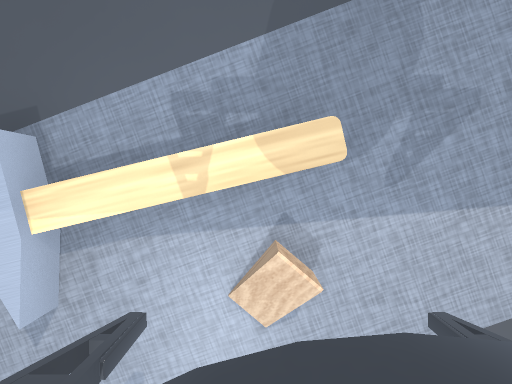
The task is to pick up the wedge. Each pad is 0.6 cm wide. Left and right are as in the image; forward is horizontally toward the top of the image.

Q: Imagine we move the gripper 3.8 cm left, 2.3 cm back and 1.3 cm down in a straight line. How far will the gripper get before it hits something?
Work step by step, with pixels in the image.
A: Path of the gripper's tip: (286, 319) to (197, 354)
Height above the table: 8.0 cm to 6.7 cm
Nothing is in the way.
Answer: All the way
